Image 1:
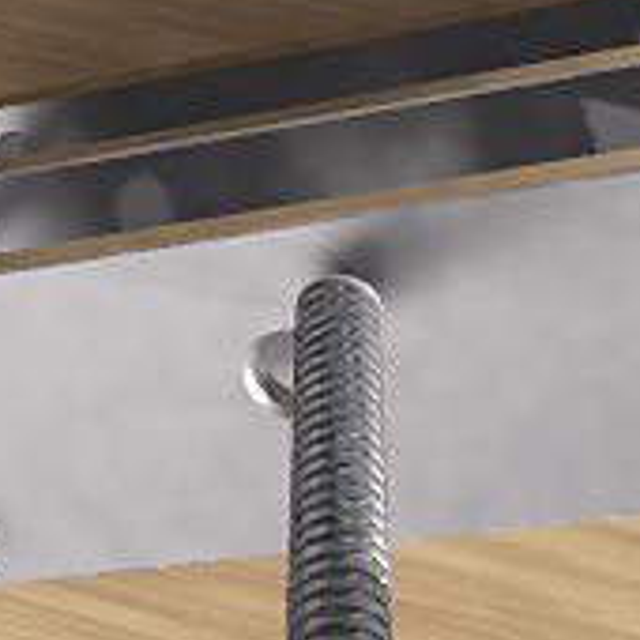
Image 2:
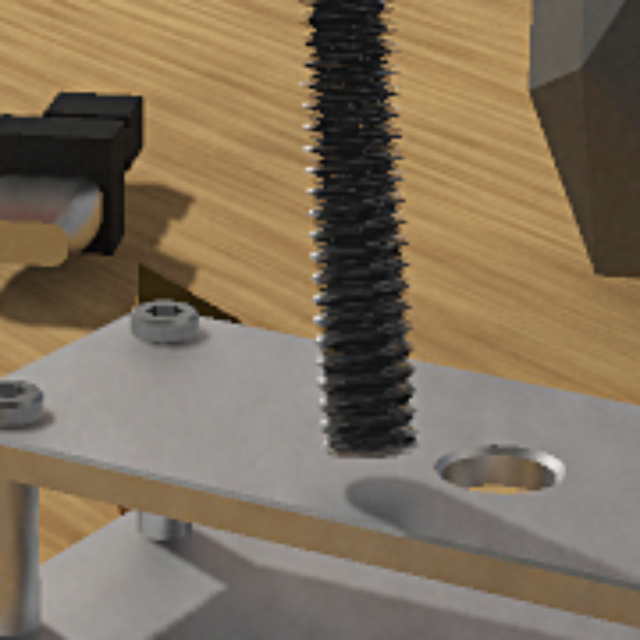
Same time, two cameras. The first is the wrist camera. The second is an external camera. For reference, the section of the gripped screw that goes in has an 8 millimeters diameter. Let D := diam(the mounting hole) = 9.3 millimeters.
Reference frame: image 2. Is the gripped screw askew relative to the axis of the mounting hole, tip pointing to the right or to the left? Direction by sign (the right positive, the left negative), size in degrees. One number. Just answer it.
5

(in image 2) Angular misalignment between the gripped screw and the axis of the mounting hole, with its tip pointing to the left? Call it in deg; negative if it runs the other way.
-5

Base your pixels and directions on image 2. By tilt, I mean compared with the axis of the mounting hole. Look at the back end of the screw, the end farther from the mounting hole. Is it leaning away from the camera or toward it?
Away

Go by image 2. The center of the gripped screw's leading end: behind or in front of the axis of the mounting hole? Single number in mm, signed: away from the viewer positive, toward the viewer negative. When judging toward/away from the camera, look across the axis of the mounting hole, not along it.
-4.1

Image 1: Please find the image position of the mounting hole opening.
(297, 375)

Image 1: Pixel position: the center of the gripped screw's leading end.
(338, 306)

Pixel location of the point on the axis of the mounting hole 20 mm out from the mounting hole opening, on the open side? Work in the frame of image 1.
(243, 527)

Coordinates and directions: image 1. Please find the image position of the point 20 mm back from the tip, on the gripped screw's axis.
(338, 479)

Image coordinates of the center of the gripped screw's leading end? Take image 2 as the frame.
(369, 452)

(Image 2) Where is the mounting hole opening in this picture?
(499, 468)

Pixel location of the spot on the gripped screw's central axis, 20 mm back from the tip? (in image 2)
(356, 197)

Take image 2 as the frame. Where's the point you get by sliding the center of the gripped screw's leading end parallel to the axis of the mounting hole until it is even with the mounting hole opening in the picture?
(368, 483)

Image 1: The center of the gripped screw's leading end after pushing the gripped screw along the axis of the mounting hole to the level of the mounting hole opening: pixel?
(345, 288)

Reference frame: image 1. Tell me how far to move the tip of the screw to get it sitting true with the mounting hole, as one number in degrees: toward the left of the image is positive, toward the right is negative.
-13°

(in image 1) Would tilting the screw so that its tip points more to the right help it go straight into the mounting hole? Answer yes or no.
yes

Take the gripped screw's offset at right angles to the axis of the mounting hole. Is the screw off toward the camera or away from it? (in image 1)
toward

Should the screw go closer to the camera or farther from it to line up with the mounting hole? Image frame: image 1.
Farther
